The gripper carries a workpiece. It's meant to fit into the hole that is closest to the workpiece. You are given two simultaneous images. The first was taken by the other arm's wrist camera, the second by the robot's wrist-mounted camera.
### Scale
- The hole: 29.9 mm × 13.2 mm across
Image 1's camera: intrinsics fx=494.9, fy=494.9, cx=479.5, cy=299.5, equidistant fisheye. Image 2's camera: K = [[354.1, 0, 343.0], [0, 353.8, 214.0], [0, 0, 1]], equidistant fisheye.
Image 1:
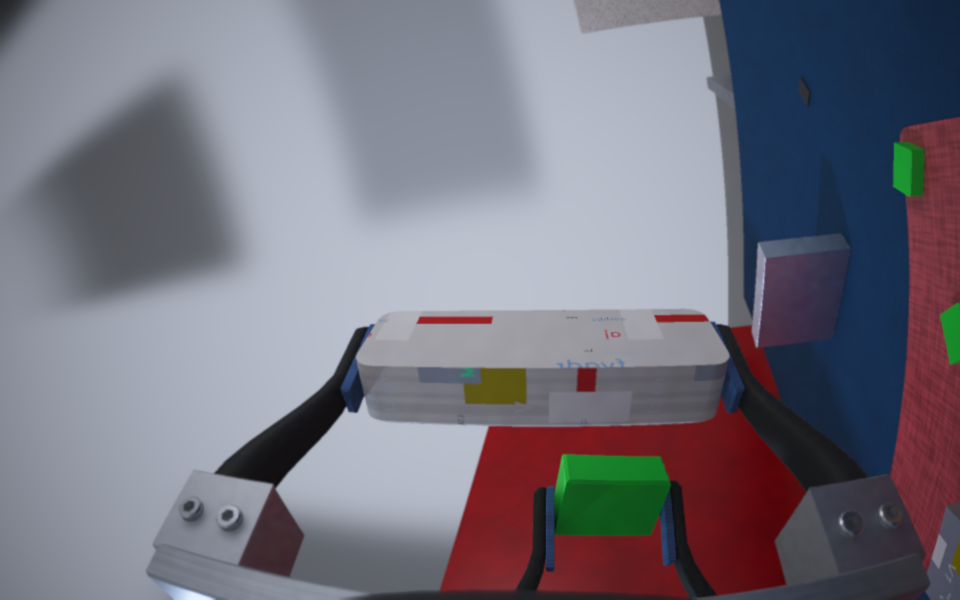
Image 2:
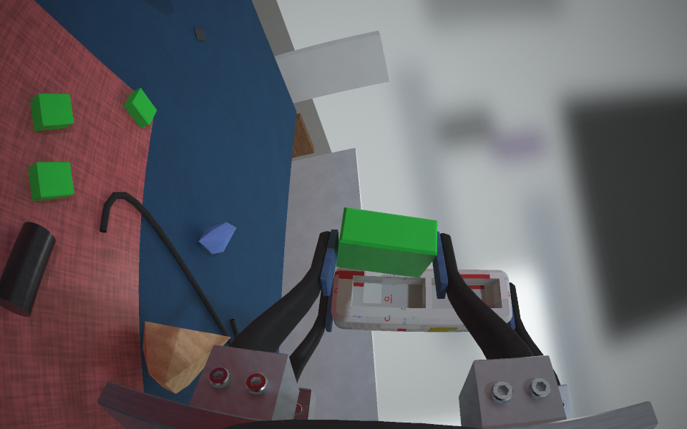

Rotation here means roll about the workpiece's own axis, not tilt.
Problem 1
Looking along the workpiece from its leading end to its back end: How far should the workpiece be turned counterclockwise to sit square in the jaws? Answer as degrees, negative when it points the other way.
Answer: -3
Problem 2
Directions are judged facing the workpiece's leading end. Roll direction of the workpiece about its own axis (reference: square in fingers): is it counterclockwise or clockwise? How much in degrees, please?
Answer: 3 deg counterclockwise
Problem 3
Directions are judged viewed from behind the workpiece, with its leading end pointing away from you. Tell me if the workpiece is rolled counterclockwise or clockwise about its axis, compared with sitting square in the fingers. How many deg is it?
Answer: 3 deg clockwise
